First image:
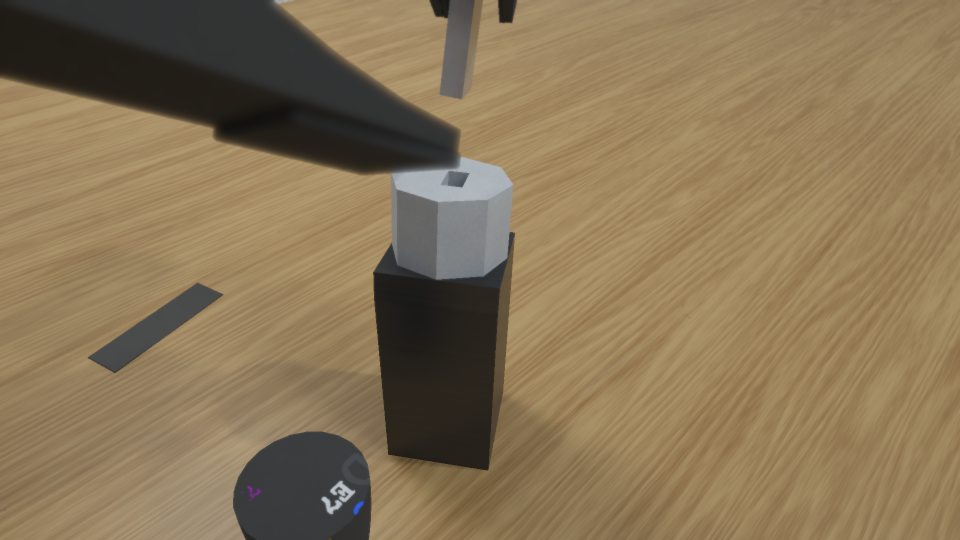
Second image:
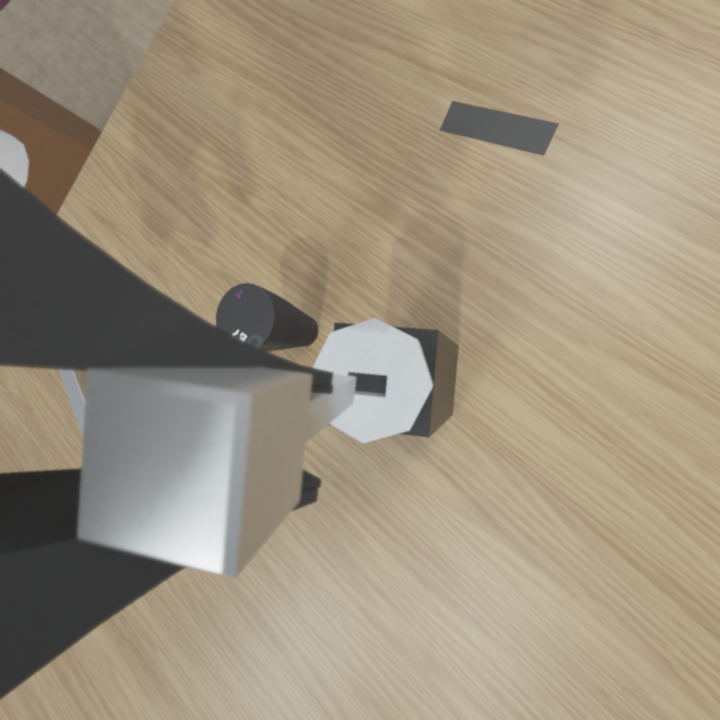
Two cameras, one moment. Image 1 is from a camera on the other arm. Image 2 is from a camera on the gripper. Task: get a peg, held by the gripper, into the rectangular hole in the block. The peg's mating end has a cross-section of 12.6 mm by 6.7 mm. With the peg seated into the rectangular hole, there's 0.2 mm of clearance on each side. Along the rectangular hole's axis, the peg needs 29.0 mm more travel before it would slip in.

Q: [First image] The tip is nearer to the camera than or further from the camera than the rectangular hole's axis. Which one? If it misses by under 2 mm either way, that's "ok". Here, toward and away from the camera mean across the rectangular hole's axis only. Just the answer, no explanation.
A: nearer
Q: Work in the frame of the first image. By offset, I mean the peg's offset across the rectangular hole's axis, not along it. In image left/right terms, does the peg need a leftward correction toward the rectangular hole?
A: No
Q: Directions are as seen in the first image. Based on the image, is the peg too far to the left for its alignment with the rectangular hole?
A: Yes
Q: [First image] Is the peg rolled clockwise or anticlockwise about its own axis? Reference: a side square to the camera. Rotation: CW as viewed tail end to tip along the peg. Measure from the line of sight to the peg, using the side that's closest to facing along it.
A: clockwise
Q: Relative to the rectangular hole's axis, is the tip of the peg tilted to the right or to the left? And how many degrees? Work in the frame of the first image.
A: 5.0° left
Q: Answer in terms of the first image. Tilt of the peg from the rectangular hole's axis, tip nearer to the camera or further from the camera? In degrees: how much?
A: 0.9° further
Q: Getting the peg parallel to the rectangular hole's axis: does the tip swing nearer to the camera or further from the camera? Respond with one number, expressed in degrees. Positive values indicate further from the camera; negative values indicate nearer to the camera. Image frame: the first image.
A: -0.9
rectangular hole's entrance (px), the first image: x=455, y=178
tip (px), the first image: x=455, y=92
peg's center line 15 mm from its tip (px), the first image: x=462, y=39
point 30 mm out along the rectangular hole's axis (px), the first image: x=458, y=85
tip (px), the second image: x=330, y=386
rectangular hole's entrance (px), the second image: x=366, y=384
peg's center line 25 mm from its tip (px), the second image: x=294, y=404
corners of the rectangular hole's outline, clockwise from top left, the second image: x=348, y=371, x=387, y=375, x=385, y=397, x=346, y=393
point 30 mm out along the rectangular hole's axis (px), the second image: x=345, y=389
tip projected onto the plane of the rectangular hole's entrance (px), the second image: x=354, y=382
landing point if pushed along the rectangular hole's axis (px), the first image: x=452, y=183
